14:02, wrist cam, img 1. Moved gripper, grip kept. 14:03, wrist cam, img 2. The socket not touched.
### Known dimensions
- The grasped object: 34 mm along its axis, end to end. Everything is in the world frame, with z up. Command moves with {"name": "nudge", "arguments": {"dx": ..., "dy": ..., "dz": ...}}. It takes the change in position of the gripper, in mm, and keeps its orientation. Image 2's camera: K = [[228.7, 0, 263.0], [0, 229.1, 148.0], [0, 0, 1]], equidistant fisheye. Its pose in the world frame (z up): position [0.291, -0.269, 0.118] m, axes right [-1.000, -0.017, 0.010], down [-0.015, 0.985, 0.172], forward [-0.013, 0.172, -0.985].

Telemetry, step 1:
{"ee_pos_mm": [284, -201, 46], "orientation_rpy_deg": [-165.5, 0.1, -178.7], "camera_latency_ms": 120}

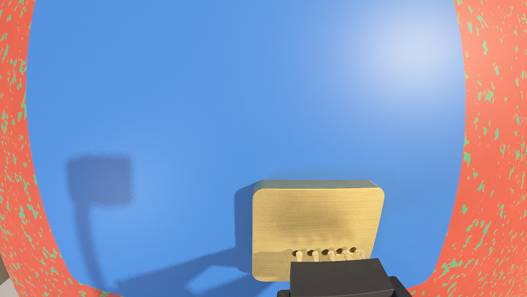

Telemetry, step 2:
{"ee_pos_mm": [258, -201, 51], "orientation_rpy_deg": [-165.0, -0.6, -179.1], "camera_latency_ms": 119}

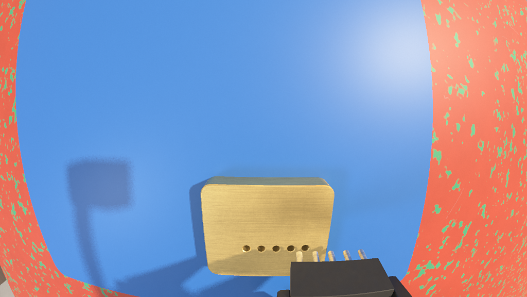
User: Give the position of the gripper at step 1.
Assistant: [284, -201, 46]

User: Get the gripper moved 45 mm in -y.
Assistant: {"name": "nudge", "arguments": {"dx": 0, "dy": -45, "dz": 0}}
